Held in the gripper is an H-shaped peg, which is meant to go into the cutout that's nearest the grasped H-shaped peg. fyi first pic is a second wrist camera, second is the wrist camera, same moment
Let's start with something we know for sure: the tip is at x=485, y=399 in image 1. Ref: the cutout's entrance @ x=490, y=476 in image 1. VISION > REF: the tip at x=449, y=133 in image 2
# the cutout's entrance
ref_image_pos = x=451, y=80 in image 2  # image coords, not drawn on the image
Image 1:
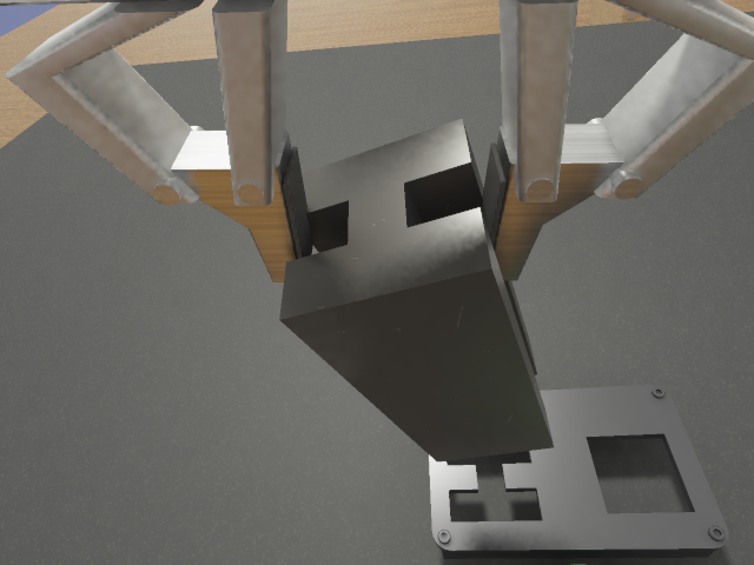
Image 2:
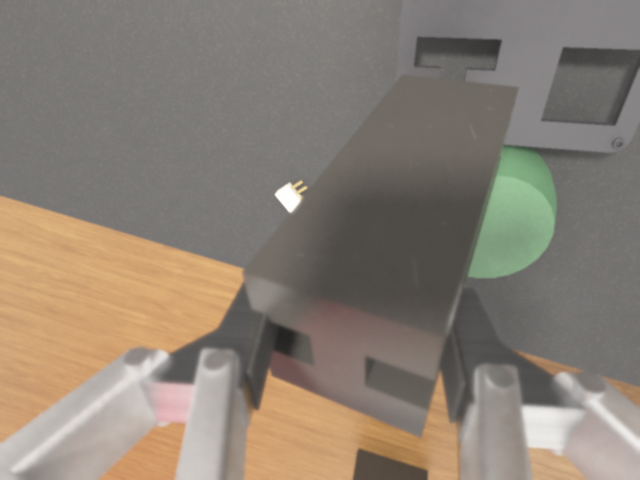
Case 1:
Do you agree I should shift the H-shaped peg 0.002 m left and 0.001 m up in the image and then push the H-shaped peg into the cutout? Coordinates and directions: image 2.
Not yet. That move goes the wrong way. Tilt the H-shaped peg's back end 12 deg right and 8 deg up in the image, pivoting on its tip. Shift the H-shaped peg 0.002 m right and 0.001 m up in the image. Then push it straight in.

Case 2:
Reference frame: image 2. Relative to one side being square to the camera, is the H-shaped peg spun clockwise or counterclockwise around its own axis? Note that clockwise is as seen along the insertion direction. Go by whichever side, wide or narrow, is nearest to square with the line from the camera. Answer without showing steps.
Counterclockwise
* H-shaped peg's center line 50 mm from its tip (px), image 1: x=449, y=339
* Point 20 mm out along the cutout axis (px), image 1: x=490, y=459
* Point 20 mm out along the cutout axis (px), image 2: x=452, y=91
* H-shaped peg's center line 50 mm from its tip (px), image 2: x=412, y=208
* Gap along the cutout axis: 0.075 m
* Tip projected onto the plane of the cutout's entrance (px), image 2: x=446, y=82
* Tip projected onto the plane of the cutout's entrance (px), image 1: x=485, y=478
